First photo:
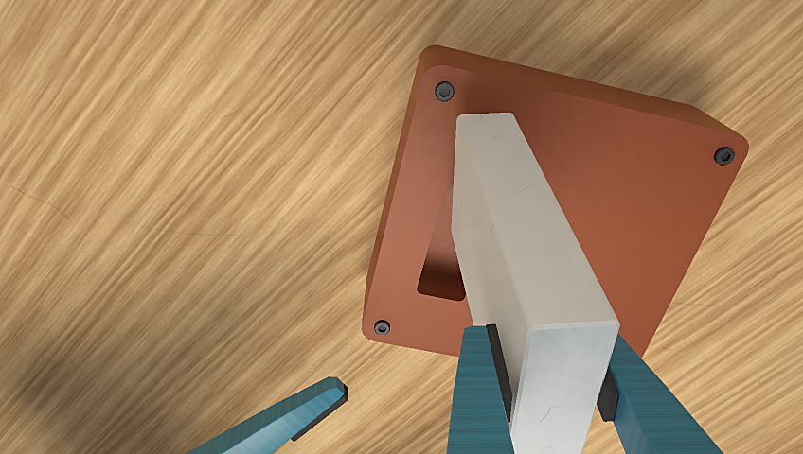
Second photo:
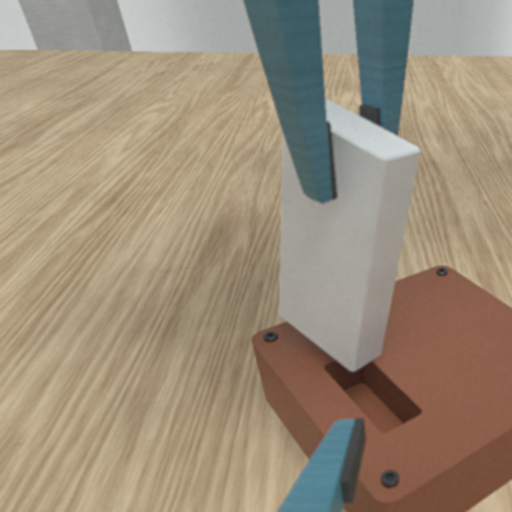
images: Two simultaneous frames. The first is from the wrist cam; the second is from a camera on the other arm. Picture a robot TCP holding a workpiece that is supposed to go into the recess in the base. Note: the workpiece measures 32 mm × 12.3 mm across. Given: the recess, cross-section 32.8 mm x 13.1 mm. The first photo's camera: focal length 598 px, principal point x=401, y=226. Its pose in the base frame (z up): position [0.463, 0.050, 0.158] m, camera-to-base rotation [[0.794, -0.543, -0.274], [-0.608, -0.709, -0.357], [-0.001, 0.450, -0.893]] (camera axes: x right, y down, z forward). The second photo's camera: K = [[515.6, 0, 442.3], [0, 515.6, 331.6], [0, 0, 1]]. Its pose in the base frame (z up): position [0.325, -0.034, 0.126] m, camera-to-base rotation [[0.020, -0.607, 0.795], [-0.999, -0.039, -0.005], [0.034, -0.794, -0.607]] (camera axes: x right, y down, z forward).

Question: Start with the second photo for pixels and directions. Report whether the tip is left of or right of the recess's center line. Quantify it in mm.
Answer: 10 mm left
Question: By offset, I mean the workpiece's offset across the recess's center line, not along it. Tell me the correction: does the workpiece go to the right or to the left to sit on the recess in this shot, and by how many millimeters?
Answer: To the right, 10 millimeters
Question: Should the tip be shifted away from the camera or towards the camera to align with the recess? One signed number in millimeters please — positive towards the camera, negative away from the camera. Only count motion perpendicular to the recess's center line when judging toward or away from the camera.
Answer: 19
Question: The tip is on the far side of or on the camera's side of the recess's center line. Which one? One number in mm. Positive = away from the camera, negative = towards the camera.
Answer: 19
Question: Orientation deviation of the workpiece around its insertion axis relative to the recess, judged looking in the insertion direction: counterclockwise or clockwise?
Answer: counterclockwise
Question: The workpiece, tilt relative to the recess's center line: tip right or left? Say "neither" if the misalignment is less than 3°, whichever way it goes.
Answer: left
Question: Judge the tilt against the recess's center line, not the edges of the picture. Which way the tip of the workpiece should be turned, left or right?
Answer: It should be turned to the right.
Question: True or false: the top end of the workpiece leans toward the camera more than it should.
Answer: True
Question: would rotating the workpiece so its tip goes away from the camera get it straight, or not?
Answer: no
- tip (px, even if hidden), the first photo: x=480, y=176
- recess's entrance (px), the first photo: x=455, y=244
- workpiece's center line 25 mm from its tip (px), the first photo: x=503, y=243
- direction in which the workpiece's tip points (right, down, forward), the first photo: [-0.08, -0.60, 0.80]
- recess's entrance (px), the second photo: x=370, y=388
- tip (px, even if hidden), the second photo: x=329, y=334
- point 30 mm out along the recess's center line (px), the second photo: x=364, y=298
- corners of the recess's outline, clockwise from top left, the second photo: x=321, y=366, x=360, y=349, x=424, y=412, x=383, y=435
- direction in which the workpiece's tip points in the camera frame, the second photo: [-0.22, 0.75, 0.63]
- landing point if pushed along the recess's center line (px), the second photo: x=331, y=349
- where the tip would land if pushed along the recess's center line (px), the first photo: x=477, y=167
